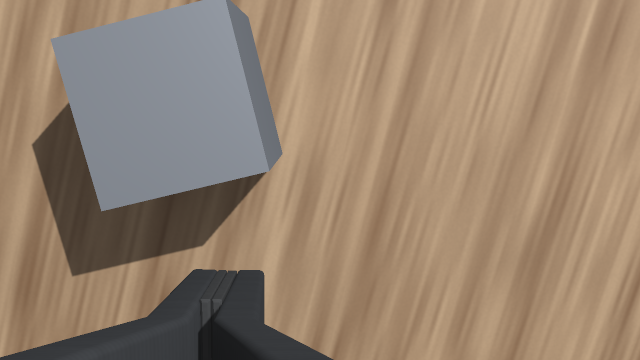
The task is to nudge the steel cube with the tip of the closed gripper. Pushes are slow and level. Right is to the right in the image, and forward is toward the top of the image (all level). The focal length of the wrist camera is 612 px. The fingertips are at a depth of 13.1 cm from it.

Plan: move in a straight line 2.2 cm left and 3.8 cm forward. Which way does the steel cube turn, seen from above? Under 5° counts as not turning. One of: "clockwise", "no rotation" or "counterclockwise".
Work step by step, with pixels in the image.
The push goes from (228, 319) to (119, 143).
In the image, it goes mostly up.
The center of mass is at (182, 104). Projected to the push's height, it's at (170, 105).
The push's line passes left of the center of mass.
Pushing up, left of the center of mass, turns it clockwise.
Answer: clockwise

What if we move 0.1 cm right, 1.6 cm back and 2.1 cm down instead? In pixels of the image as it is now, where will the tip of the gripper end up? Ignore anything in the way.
(246, 348)

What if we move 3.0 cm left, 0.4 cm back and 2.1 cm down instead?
(123, 303)

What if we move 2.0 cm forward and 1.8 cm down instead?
(240, 212)
